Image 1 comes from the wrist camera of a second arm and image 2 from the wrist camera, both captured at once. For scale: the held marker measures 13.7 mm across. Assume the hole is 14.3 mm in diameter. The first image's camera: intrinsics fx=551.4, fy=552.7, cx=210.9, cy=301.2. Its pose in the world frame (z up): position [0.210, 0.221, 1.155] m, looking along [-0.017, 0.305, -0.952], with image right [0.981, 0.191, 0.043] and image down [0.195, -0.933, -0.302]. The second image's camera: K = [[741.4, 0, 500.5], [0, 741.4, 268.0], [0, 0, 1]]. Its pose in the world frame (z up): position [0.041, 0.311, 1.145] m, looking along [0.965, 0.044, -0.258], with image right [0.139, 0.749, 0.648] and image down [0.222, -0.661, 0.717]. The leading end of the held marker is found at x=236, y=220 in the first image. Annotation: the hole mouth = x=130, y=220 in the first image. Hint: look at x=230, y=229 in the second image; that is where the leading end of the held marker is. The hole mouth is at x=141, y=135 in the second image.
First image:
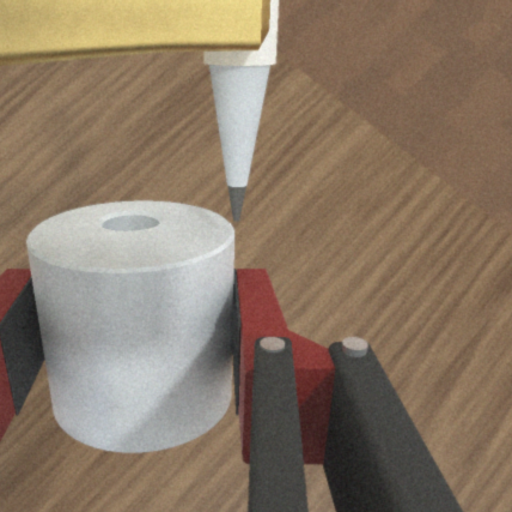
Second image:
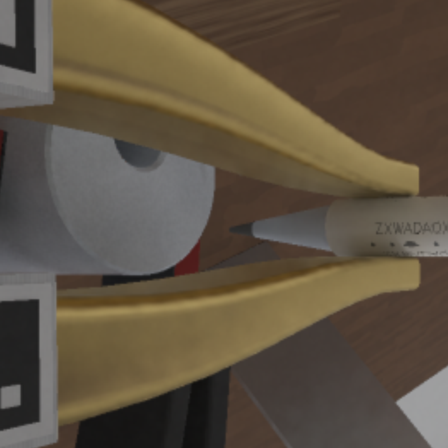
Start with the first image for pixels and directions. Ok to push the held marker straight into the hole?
No. Move the held marker 24.5 mm to the left and 18.5 mm away from the viewer. Then guide it straight in.

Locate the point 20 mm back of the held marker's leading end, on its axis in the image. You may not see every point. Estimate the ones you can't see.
x=238, y=124

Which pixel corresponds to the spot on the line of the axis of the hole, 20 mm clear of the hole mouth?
x=124, y=137

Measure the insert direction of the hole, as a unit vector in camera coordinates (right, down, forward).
[0.00, 0.89, 0.45]

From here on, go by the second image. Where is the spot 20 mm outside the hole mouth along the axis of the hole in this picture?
x=216, y=130

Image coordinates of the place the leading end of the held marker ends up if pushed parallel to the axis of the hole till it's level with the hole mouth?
x=212, y=230

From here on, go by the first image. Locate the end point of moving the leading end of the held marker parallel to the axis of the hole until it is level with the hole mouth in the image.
x=235, y=244
